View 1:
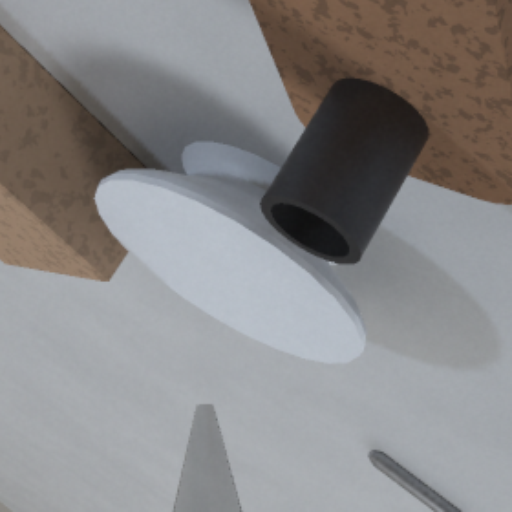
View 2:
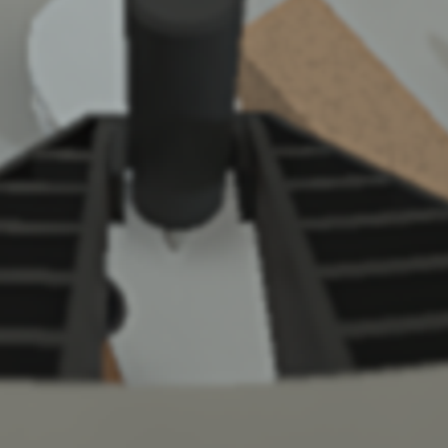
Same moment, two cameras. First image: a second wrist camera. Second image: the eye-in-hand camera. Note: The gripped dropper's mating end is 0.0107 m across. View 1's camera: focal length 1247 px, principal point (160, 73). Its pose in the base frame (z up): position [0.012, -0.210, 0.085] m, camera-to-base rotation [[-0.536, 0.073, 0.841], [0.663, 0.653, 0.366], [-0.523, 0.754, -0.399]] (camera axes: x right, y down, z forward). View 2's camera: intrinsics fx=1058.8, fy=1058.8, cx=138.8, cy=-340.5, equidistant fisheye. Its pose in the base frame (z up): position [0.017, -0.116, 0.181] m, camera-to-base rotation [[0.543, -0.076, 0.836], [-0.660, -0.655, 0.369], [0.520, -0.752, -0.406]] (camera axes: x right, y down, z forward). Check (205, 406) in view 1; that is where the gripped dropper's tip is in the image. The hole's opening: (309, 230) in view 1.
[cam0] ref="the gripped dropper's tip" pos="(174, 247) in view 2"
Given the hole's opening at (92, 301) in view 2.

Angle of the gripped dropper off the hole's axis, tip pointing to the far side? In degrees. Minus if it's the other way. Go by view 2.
25
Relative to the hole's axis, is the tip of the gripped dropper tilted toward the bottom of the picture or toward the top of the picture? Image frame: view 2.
down
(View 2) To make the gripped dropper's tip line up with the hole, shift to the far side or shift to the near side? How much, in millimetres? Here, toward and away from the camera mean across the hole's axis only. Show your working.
View 2: tip at (174, 247), hole at (92, 301)
View 1: tip at (205, 406), hole at (309, 230)
Let g be the gap along the axis, d the offset away from view 2's camera, and s the offset downward in view 2
s ≈ 0.9 mm
In view 2 it looks 15.9 mm out along the axis: 0.62 g + 0.78 d = 15.9
In view 1 it looks 24.6 mm out along the axis: 0.93 g + 0.28 d - 0.22 s = 24.6
Solving: g = 27.0 mm, d = -1.1 mm
Answer: far side, 1.1 mm
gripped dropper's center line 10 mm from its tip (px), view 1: (206, 491)
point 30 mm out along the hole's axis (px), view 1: (191, 430)
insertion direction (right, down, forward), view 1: [0.52, -0.75, 0.40]
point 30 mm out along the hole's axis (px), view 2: (185, 231)
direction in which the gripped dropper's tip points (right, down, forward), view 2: [0.01, 0.85, 0.52]
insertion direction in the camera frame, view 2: [-0.52, 0.75, 0.41]
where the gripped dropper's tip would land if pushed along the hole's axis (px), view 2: (91, 308)
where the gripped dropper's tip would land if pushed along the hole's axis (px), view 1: (311, 226)
